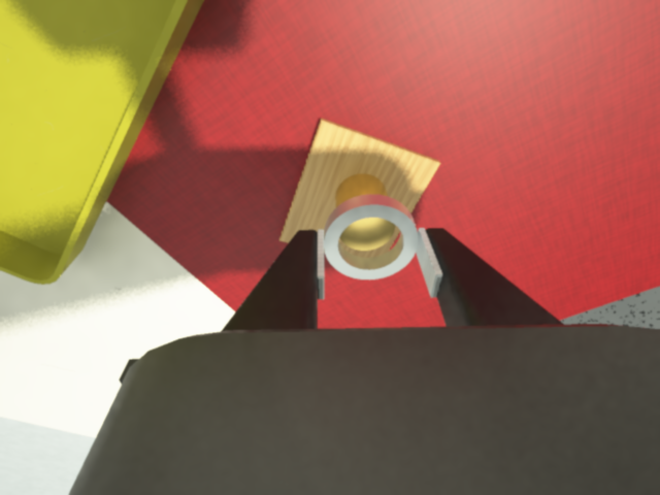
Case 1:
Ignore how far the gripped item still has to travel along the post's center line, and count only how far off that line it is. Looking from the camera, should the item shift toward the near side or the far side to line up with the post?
Far side
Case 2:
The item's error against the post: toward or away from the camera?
Toward
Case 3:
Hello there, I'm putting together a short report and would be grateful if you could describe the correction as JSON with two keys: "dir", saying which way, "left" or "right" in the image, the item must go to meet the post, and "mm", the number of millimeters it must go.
{"dir": "left", "mm": 1}
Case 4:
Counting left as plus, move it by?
1 mm
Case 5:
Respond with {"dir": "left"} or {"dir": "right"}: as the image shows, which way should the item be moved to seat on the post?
{"dir": "left"}
